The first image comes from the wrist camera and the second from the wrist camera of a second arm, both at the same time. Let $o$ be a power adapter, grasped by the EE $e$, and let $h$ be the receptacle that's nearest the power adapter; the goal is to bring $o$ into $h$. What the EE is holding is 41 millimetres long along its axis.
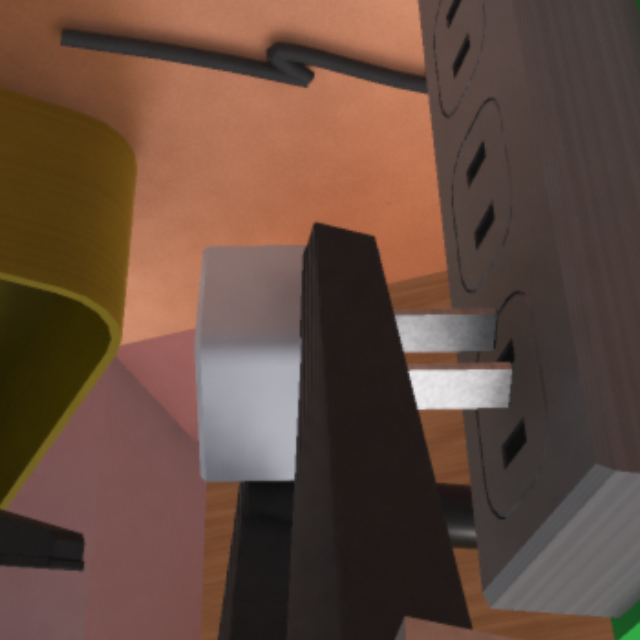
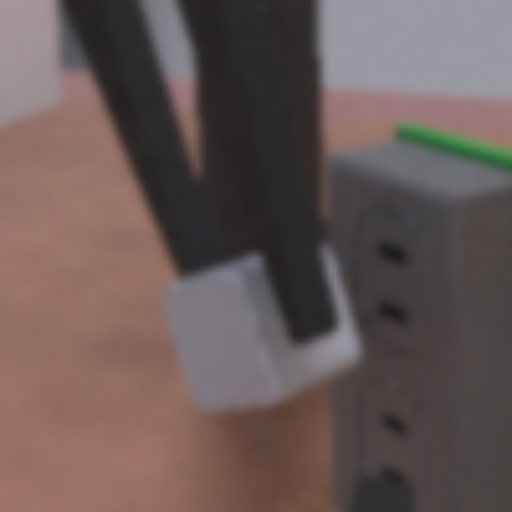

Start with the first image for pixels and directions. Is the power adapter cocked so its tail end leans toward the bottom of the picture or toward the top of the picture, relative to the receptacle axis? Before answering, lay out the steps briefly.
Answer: Leading end at [504, 356]
30 mm back along its center line: [283, 359]
If it were straight, that would be at [289, 331]
The difference has a component of 28.8 px toward the bottom of the picture
At about 7.57 px/mm, that's 28.8 / 7.57 = 3.8 mm
Its tail end leans asin(3.8 / 30) = 7° that way, so its leading end points toward the top of the picture
Answer: down

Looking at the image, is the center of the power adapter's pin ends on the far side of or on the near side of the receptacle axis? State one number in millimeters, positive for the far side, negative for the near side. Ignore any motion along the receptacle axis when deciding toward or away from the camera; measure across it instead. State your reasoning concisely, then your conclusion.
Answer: The first image: leading end at [504, 356], receptacle at [508, 403]
The second image: leading end at [358, 289], receptacle at [392, 283]
Let g be the gap along the axis, d the offset away from the first image's camera, and s the offset downward in the first image
s ≈ -6.3 mm
In the first image it looks 1.1 mm out along the axis: 0.93 g + 0.36 d + 0.01 s = 1.1
In the second image it looks -0.6 mm across the axis (down is positive): 0.84 d - 0.54 s = -0.6
Solving: g = 3.1 mm, d = -4.8 mm
Answer: -4.8

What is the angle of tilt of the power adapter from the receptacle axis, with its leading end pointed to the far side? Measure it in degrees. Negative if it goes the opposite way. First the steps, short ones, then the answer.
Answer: If it were straight, the power adapter would be seen about 69° from end-on
It's seen about 80° from end-on
Its tail end leans 80 - 69 = 11° to the far side, so its leading end points to the near side
Answer: -11

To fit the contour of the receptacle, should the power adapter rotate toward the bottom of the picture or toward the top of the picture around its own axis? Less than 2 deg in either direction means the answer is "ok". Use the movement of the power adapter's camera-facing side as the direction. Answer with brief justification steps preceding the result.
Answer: Across its leading end, its midline runs from [502, 375] to [505, 337]
Matched to the receptacle, that would run from [501, 368] to [507, 343]
So it's rolled about 22° toward the top of the picture
Answer: down

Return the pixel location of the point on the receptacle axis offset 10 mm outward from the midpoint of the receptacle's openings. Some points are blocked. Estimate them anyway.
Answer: [440, 395]

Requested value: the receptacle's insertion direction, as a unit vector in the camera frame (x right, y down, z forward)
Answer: [0.97, 0.14, 0.21]

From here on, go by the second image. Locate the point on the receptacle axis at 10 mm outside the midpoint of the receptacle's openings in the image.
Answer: [352, 293]

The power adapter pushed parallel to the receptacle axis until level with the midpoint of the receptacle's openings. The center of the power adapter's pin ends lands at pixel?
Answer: [370, 286]

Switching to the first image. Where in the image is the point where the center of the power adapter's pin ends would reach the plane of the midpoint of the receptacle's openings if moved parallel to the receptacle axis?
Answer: [525, 358]
